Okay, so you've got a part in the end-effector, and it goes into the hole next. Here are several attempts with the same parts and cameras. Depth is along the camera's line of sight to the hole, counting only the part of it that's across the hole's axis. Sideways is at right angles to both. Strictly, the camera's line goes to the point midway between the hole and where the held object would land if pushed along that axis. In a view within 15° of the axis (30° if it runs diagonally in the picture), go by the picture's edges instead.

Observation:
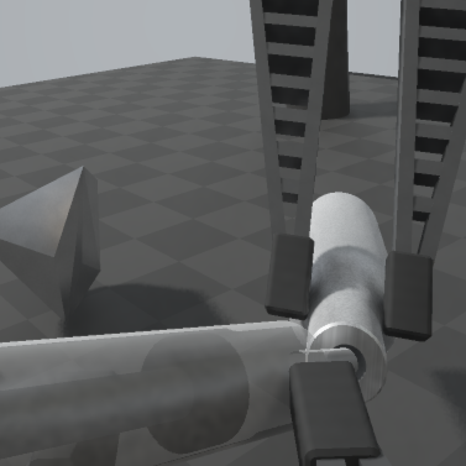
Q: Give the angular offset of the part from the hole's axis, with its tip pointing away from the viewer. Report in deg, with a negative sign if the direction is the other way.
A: 14
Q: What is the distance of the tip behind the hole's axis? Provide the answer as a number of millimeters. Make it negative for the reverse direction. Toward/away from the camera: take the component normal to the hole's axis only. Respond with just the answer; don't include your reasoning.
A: -1.6
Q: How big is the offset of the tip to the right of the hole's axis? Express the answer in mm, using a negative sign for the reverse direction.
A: 0.0
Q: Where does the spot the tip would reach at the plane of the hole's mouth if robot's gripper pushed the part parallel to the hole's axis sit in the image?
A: (345, 354)
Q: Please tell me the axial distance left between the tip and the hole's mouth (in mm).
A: 3.6 mm

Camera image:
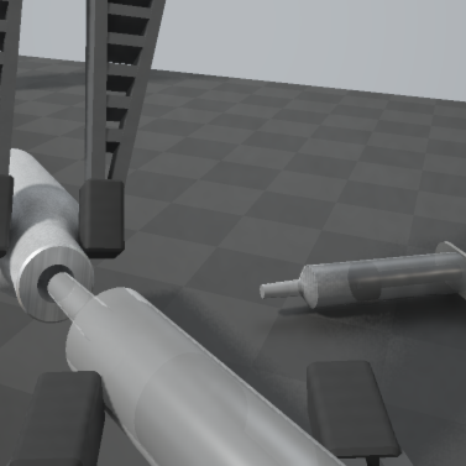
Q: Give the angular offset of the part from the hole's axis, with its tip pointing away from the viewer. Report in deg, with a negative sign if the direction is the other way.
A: -16
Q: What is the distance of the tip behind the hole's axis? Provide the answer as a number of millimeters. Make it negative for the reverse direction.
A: -1.1
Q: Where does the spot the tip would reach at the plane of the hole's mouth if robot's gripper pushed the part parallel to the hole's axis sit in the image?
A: (55, 276)
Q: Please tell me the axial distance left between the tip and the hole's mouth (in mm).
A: 4.9 mm

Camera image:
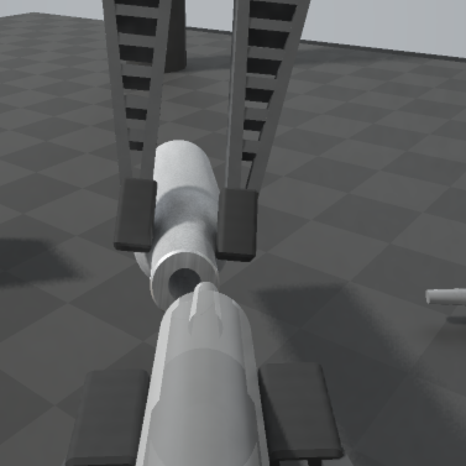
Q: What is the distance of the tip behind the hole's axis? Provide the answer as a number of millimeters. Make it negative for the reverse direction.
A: -2.4
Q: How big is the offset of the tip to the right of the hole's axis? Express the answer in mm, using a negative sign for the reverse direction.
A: 3.6
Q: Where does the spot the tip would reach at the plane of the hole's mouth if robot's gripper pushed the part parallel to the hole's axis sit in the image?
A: (202, 270)
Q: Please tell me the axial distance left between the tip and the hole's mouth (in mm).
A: 12.0 mm

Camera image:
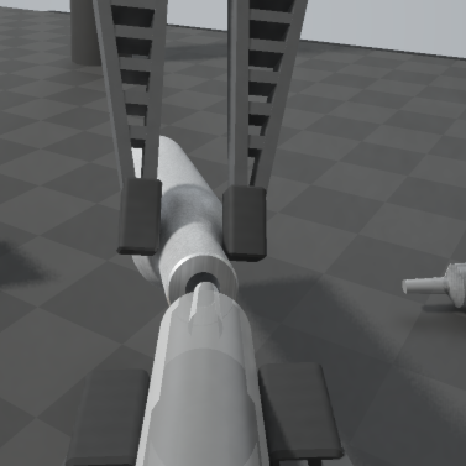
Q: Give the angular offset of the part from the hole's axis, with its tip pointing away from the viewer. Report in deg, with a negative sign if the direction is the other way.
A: 4
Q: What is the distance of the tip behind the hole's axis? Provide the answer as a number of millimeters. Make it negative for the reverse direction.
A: -1.3
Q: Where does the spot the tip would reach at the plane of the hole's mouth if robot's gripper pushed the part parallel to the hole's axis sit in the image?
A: (201, 282)
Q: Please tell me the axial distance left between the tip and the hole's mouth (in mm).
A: 5.4 mm

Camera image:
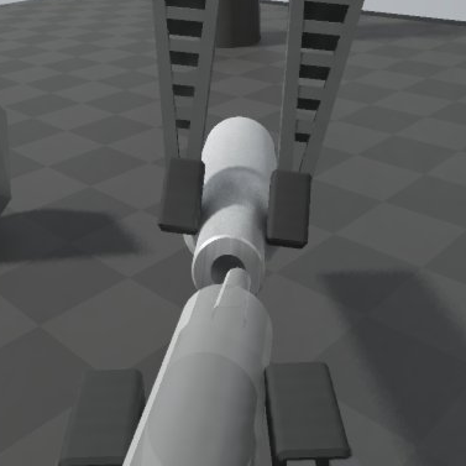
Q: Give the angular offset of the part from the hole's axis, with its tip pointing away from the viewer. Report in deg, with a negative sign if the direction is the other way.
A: -3
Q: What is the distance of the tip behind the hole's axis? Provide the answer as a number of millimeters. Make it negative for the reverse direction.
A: -1.0
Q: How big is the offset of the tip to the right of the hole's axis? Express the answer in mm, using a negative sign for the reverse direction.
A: 1.8
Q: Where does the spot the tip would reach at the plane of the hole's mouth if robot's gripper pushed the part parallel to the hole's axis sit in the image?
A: (238, 267)
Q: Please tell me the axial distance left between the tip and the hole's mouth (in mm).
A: 5.6 mm
